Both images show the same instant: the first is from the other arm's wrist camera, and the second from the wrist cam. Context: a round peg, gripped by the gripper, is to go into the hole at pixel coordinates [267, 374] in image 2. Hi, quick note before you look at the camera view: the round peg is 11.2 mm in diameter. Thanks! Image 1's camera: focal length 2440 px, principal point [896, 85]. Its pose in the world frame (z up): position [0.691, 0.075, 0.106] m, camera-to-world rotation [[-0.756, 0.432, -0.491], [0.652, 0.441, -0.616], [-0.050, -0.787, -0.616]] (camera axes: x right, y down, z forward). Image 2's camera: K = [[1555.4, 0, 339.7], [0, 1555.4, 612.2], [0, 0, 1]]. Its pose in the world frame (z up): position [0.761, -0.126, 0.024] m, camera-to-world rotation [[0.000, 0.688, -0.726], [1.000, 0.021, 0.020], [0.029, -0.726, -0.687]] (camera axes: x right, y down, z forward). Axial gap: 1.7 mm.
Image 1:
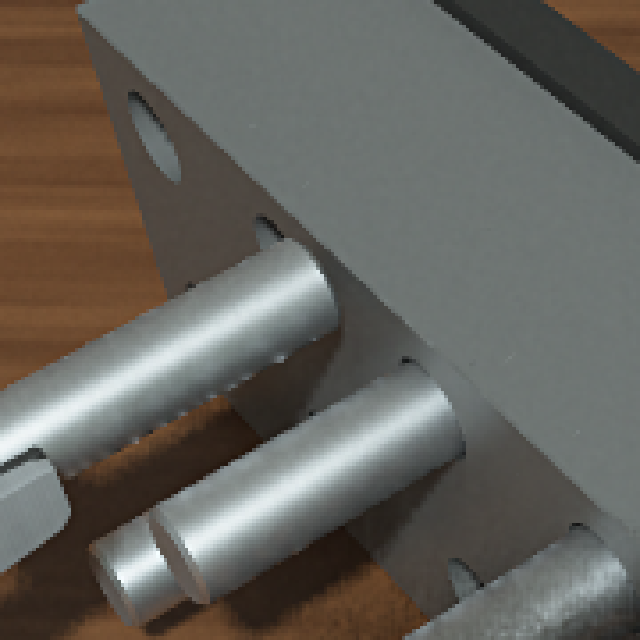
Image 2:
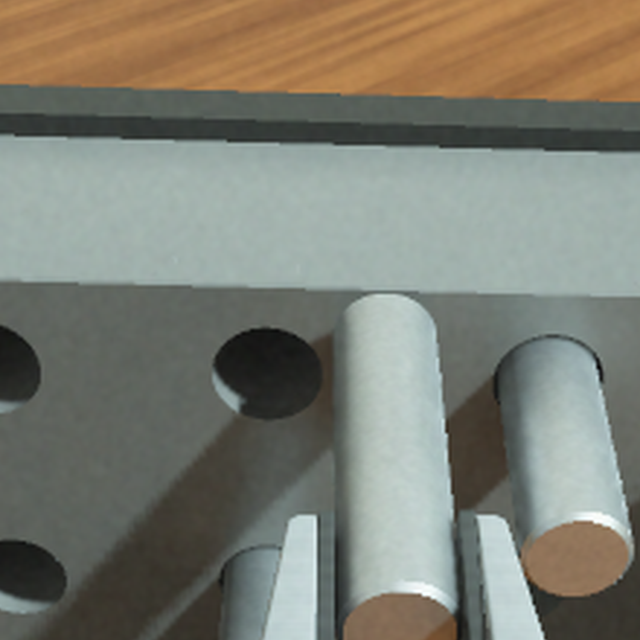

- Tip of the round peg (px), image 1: [315, 281]
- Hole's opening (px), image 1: [283, 263]
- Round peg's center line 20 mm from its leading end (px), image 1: [147, 373]
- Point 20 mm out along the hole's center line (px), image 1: [121, 349]
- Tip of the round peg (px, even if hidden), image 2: [384, 335]
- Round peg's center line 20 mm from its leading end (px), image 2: [390, 448]
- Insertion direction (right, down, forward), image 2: [0.00, -0.69, 0.73]
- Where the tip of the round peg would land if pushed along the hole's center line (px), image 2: [383, 326]
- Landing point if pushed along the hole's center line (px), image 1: [329, 274]

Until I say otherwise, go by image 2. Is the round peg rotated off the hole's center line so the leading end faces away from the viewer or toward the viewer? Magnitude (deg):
0°

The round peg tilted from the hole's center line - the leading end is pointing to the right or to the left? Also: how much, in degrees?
1° left

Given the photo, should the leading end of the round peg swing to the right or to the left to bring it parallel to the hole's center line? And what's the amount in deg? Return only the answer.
1° right

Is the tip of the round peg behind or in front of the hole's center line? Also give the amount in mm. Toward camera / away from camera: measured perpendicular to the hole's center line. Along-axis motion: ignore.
6.6 mm in front

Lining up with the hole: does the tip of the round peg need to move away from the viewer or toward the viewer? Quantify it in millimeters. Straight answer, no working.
6.6 mm away

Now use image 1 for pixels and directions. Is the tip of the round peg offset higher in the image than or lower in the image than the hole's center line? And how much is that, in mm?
3.4 mm lower

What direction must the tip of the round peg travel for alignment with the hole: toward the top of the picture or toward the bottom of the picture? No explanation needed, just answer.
Up
